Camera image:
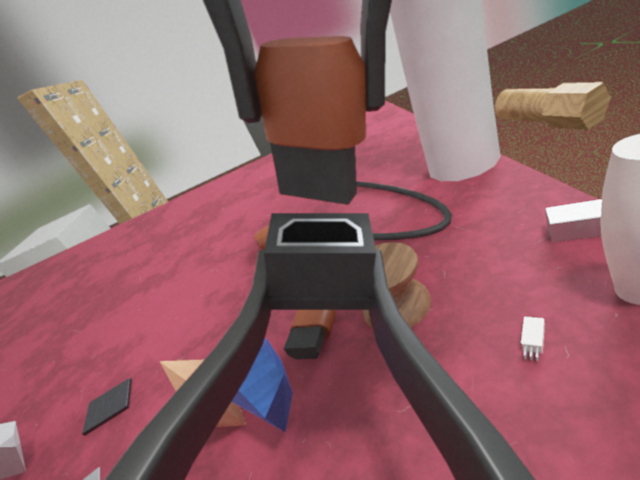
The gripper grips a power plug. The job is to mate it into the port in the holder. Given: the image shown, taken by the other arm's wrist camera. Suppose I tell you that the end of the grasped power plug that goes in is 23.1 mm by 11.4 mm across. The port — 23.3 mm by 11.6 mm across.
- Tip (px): (320, 190)
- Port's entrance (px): (319, 231)
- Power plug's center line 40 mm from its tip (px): (305, 46)
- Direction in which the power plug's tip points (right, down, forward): [0.09, 0.80, 0.59]
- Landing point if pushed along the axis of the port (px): (320, 218)
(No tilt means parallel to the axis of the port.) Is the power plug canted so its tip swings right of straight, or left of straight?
Right
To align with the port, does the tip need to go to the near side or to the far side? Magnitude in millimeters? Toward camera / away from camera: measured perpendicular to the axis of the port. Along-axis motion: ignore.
Near side, 7 mm
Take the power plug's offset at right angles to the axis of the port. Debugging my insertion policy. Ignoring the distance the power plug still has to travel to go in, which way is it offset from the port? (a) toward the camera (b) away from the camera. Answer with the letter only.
b
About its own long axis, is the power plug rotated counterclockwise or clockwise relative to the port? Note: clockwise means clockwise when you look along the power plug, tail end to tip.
Clockwise
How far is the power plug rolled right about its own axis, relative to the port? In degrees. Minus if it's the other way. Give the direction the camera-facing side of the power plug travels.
-25
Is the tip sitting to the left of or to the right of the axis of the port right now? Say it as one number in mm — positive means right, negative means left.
0
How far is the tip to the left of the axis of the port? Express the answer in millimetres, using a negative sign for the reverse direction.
0
